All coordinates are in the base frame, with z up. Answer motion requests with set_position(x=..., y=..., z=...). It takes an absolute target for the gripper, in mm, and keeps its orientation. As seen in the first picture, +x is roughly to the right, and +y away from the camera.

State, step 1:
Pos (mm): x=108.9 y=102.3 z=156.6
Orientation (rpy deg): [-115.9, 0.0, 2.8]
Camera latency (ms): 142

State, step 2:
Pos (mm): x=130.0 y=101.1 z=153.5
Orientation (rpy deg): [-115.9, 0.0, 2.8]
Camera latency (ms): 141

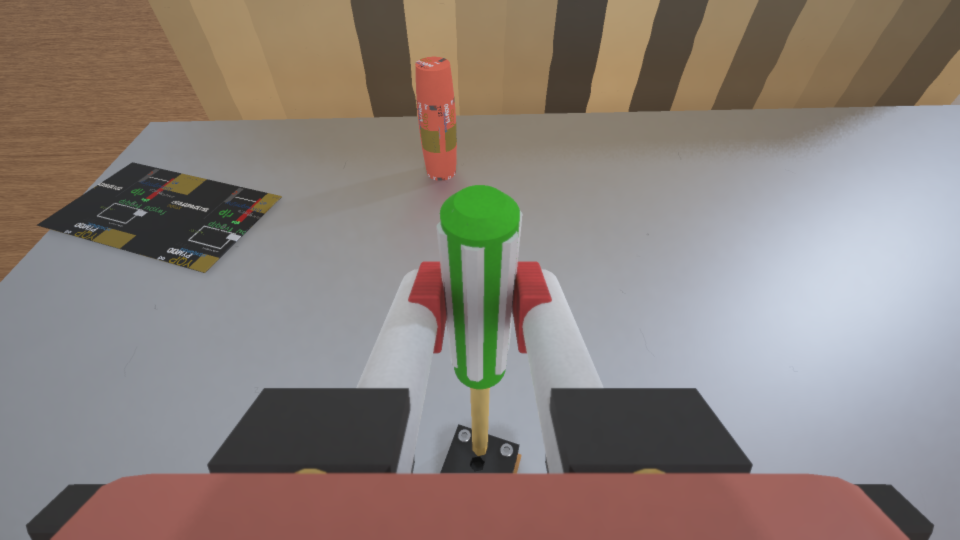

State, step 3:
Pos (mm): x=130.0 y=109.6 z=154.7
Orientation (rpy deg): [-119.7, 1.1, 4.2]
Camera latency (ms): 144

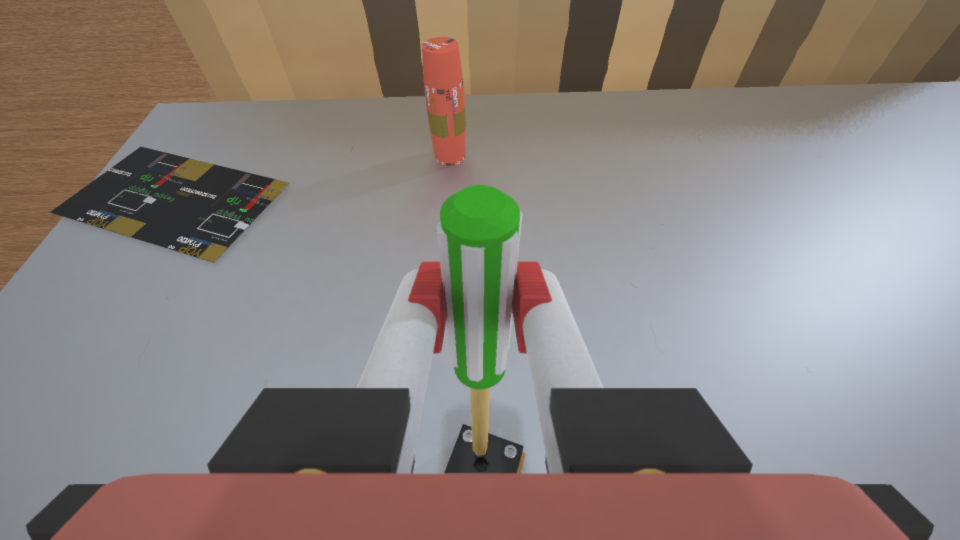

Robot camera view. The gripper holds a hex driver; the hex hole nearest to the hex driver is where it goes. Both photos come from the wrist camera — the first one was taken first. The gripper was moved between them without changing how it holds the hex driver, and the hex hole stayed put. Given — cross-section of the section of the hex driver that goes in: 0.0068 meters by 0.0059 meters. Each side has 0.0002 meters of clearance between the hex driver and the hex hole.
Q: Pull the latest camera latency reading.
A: 144 ms

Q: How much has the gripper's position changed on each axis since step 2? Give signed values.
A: x=0.0 y=8.5 z=1.2

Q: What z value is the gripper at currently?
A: 154.7 mm
